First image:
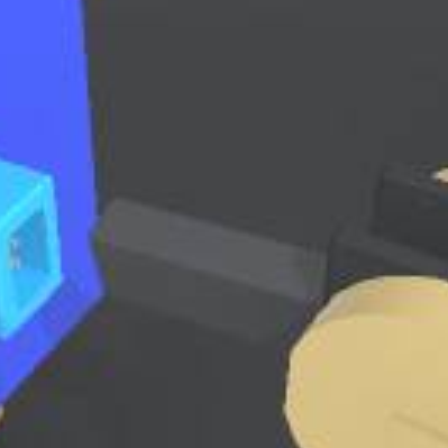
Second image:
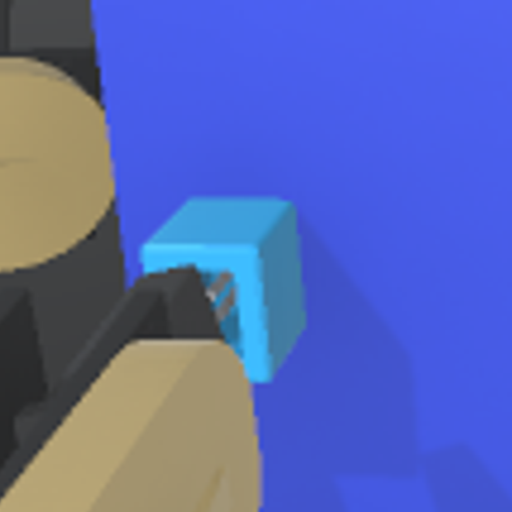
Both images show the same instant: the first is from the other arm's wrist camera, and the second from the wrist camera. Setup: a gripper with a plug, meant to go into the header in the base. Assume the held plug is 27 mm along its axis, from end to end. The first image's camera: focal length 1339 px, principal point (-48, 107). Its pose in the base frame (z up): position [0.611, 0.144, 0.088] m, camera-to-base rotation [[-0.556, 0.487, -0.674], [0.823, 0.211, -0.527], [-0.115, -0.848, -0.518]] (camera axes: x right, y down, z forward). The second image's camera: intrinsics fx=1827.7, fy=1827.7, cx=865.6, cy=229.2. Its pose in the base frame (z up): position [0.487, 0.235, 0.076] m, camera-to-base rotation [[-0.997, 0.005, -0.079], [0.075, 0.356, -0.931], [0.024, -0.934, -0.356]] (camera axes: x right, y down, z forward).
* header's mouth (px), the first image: (30, 258)
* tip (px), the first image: (106, 244)
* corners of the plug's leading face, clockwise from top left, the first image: (112, 193), (126, 253), (101, 294), (85, 235)
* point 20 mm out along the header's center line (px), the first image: (228, 331)
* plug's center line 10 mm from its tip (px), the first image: (212, 276)
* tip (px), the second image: (183, 312)
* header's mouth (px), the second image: (205, 317)
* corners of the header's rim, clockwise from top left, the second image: (166, 269), (234, 270), (244, 363), (177, 362)
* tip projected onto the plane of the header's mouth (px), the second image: (213, 276)
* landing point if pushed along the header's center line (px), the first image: (33, 219)
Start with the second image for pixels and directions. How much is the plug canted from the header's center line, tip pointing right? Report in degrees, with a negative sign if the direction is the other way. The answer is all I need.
-3
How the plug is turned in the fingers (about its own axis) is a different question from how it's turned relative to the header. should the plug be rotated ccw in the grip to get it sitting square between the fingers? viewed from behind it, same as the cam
no
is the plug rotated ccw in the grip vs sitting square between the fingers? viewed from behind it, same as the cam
yes
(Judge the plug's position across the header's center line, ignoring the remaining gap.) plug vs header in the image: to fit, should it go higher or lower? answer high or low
low
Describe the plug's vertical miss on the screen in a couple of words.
Too far up
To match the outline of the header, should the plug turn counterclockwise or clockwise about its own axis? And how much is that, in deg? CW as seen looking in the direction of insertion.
clockwise, 13°
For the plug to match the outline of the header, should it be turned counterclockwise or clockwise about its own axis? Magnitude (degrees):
clockwise, 13°
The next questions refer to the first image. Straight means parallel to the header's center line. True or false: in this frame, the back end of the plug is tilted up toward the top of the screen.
True
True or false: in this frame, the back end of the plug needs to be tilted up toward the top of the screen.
False
